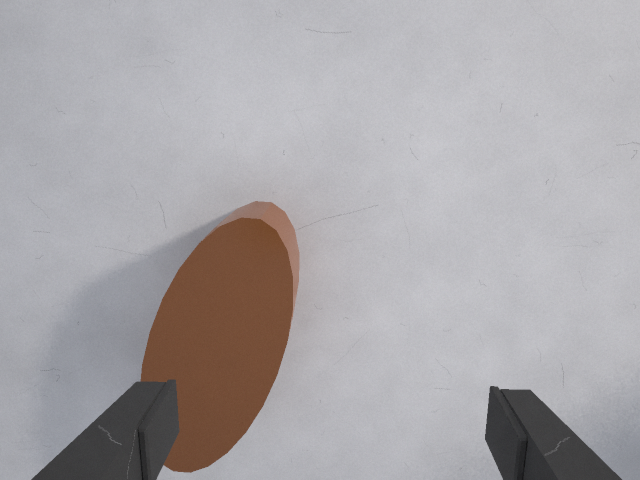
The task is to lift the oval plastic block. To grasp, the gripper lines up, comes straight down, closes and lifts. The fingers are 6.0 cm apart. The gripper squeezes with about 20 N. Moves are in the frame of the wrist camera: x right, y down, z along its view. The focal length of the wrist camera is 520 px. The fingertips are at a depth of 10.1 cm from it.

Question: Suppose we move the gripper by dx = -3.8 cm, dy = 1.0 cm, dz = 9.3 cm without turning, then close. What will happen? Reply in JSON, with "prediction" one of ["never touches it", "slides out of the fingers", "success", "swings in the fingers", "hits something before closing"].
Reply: {"prediction": "success"}

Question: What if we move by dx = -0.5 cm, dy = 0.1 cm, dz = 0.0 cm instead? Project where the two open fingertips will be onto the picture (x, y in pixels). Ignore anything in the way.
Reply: (152, 412) and (460, 419)

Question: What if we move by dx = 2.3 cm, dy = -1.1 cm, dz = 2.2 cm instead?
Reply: (300, 330) and (555, 335)

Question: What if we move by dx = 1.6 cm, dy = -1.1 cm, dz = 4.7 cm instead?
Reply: (278, 314) and (489, 317)

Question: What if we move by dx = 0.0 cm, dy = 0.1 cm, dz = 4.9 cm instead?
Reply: (224, 355) and (431, 359)
